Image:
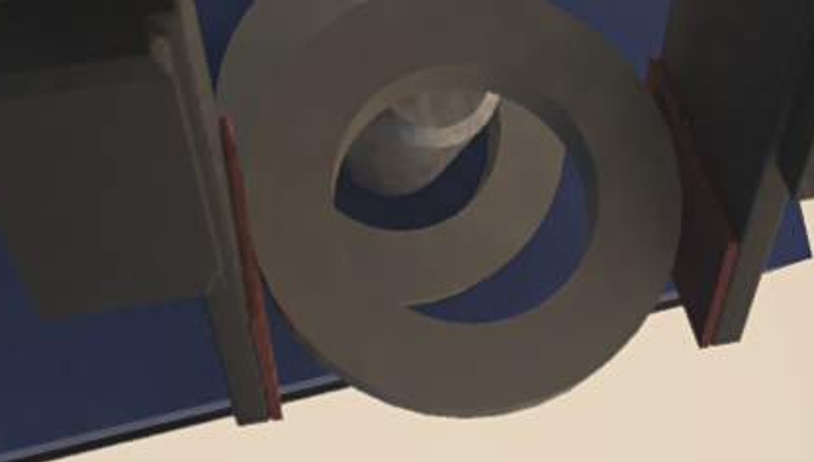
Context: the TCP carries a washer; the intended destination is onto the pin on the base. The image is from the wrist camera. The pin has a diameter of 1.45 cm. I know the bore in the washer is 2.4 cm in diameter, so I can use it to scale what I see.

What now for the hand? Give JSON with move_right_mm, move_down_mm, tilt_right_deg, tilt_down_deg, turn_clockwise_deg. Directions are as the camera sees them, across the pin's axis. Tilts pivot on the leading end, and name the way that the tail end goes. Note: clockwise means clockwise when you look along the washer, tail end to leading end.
{"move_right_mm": -2.0, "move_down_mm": -14.2, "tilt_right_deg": 7, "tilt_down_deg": 7, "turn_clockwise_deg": 0}

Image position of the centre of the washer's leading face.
[460, 211]

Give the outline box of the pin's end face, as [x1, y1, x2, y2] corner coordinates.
[373, 8, 489, 128]

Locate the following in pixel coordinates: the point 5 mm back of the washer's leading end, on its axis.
[467, 193]

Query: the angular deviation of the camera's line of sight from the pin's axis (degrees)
21°

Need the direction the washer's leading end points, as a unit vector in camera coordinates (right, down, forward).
[-0.11, 0.11, 0.99]

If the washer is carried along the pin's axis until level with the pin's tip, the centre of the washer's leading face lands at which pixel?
[452, 218]
